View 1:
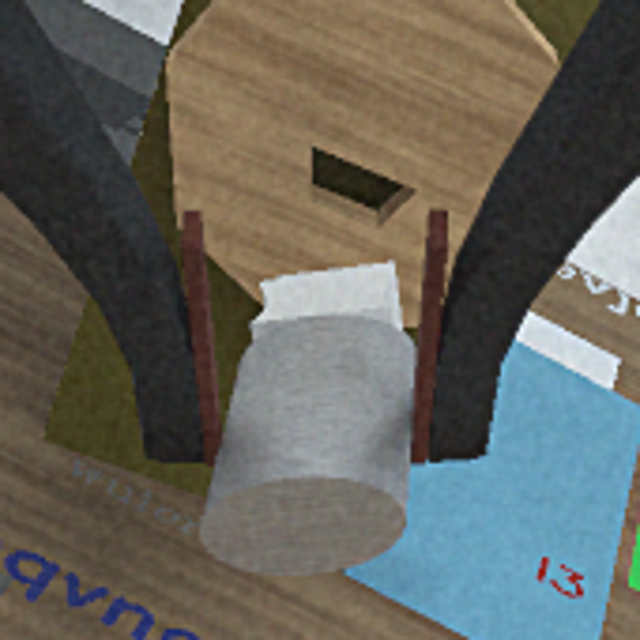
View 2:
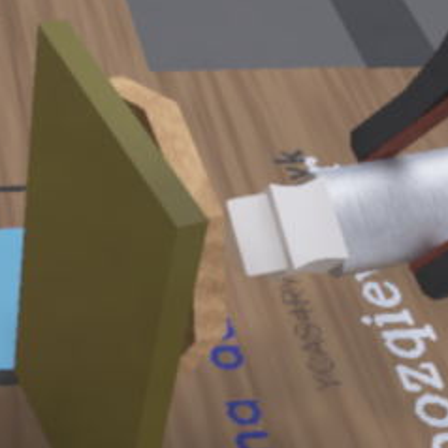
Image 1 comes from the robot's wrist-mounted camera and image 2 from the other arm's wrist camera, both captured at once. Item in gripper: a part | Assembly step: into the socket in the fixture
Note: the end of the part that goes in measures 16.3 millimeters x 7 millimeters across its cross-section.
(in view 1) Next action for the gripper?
Tilt the part's back end 3° to the right, pivoting on its tip. Twist it 31° clockwise, as seen from its back end. Move the part 2.1 mm to the right and 5.7 mm toward the viewer. Then slide it straight in.
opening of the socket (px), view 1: (354, 191)
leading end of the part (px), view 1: (338, 292)
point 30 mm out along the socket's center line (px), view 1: (353, 286)
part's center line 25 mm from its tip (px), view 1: (325, 376)
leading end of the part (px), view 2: (231, 242)
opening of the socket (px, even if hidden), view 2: (148, 242)
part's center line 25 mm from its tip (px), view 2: (338, 222)
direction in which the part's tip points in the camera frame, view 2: [-0.94, 0.17, -0.28]
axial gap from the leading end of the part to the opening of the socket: 19.9 mm
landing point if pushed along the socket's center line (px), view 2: (144, 263)
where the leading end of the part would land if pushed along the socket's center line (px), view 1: (340, 230)
